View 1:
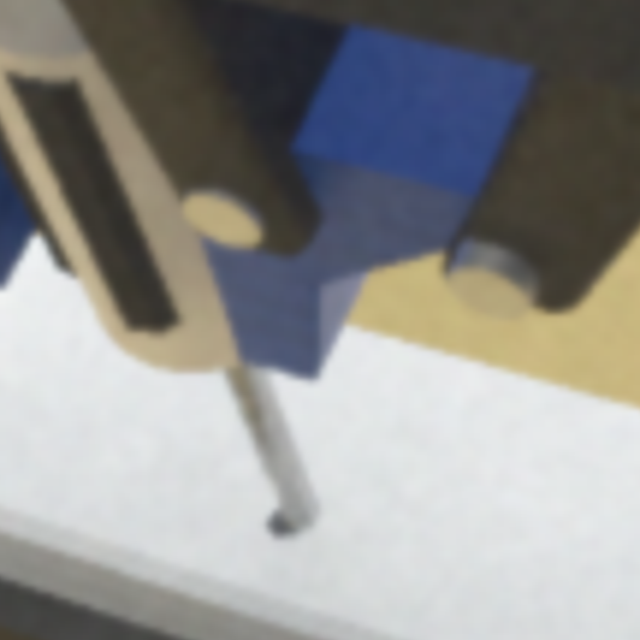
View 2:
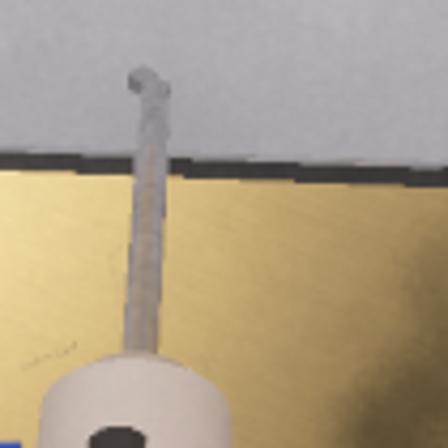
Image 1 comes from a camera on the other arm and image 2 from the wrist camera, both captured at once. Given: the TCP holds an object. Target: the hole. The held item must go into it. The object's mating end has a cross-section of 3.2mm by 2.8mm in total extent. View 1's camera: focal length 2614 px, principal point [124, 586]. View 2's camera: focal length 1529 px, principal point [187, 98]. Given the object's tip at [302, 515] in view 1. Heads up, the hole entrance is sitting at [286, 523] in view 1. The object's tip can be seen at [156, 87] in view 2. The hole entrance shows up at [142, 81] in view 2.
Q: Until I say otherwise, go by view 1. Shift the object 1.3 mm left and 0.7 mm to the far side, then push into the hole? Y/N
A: No. Tilt the object's back end 9.0 degrees right and 19.7 degrees to the far side, pivoting on its tip. Then make that move, and slide it straight in.

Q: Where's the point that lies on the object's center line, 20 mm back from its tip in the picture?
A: [257, 403]

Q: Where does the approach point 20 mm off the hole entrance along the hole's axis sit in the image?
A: [281, 338]

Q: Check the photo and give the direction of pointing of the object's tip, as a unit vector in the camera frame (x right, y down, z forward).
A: [0.23, 0.39, 0.89]

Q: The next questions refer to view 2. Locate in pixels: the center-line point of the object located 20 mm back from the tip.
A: [147, 234]

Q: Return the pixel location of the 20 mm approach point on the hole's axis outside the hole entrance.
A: [132, 160]

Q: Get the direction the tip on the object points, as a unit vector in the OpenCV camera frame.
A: [0.03, -0.68, 0.73]

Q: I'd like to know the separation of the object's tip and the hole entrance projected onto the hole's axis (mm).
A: 1.5

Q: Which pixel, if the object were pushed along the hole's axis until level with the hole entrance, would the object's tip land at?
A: [156, 81]

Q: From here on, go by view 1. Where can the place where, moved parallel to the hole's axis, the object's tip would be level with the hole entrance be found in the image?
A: [302, 528]
